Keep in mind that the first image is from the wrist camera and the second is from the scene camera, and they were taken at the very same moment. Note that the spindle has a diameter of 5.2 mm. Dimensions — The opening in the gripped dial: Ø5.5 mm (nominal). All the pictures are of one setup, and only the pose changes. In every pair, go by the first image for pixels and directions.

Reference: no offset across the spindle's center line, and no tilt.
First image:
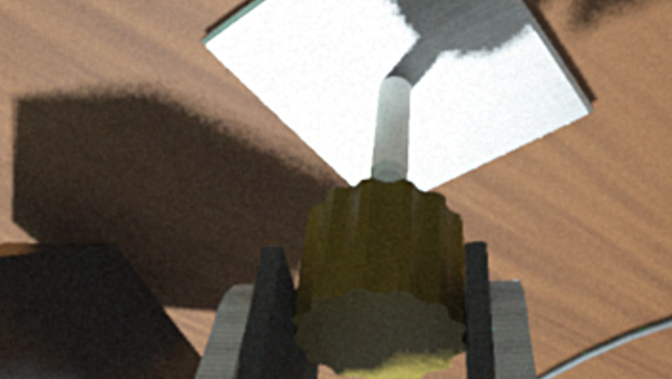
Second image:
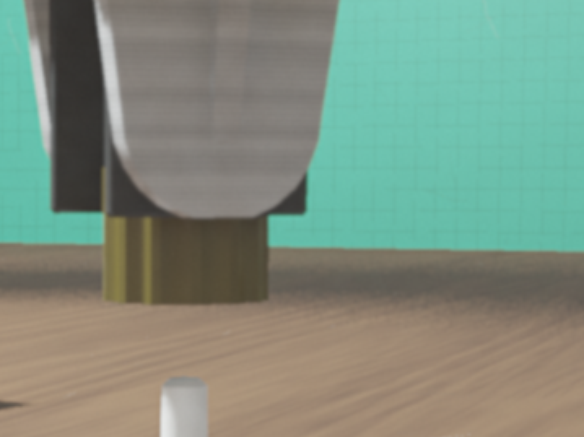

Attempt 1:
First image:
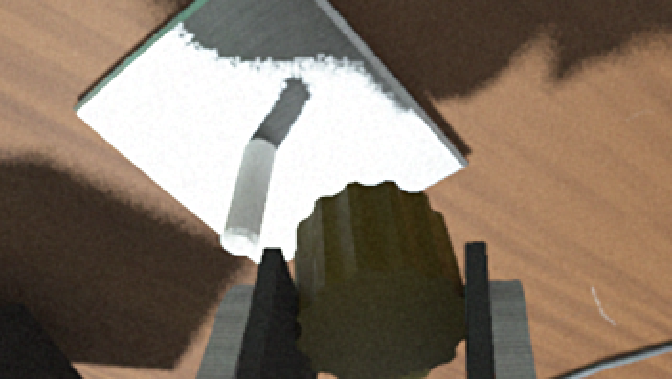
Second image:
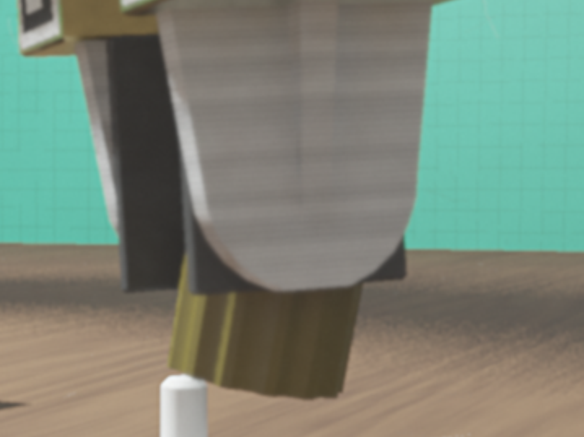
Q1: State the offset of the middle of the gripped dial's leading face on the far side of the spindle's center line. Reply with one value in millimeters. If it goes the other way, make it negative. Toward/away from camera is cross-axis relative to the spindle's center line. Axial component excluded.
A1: -5.7
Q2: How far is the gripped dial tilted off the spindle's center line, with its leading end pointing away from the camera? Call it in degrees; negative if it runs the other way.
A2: +9
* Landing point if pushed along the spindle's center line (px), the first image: [370, 231]
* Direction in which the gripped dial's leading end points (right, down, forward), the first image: [-0.15, -0.56, 0.81]
